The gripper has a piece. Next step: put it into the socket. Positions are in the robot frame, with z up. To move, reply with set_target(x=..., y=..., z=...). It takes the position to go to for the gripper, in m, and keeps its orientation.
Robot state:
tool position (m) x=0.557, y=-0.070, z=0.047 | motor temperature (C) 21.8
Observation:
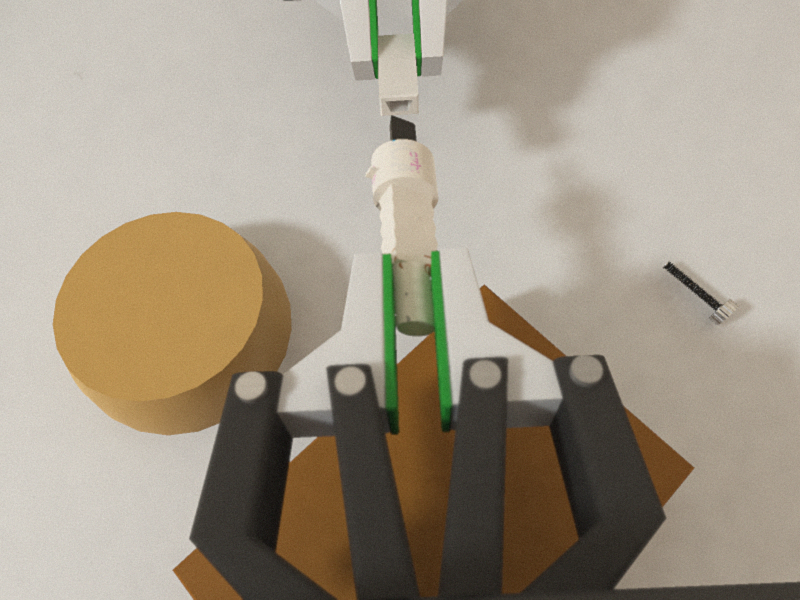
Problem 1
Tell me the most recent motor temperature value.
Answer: 21.8 C
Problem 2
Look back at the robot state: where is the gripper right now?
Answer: x=0.557, y=-0.070, z=0.047
